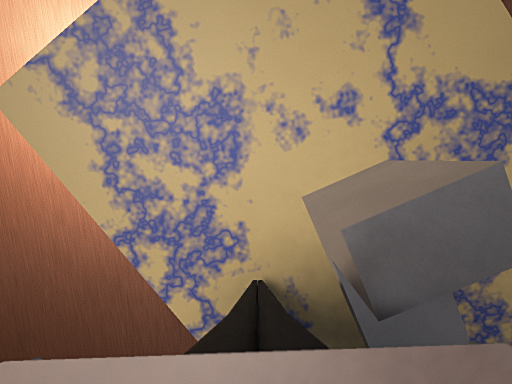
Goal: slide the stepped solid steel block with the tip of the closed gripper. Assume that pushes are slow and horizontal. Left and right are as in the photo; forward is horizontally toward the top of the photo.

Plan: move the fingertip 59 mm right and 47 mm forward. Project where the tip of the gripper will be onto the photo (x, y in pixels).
(380, 192)

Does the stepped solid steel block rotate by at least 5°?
Yes

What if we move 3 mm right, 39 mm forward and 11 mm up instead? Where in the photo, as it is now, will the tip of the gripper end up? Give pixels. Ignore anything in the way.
(265, 213)
